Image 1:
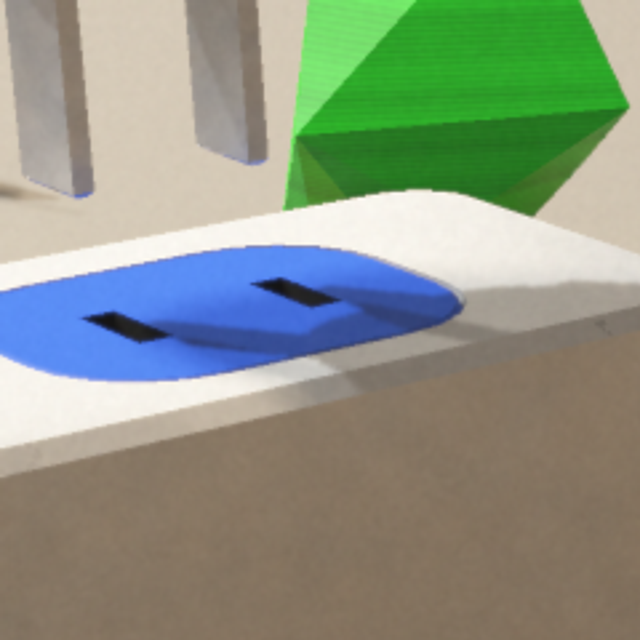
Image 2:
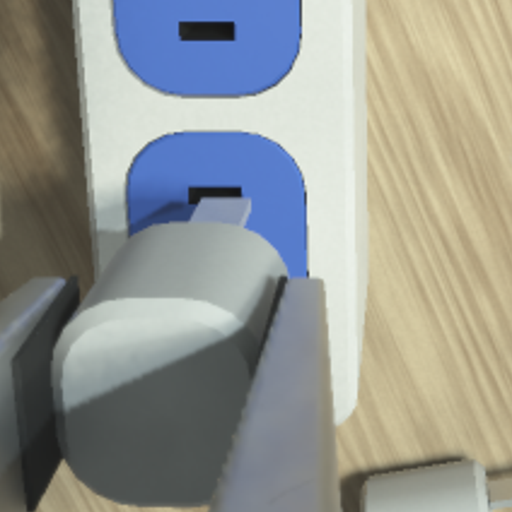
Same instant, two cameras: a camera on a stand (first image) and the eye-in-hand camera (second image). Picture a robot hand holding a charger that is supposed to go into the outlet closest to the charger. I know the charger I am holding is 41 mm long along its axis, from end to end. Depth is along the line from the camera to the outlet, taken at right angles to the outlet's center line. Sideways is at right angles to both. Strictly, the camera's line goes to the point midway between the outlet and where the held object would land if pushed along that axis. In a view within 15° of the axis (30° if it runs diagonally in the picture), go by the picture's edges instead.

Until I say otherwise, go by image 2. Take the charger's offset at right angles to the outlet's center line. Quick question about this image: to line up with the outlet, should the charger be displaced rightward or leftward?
It should be displaced leftward.

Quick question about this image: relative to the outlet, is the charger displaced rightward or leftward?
It's displaced rightward.

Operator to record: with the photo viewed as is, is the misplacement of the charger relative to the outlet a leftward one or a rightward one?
Rightward

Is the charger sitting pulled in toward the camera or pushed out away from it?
Pulled in toward the camera, 3.3 mm.

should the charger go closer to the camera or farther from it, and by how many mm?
farther from the camera, 3.3 mm

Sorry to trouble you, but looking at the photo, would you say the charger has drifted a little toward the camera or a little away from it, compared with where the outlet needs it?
toward
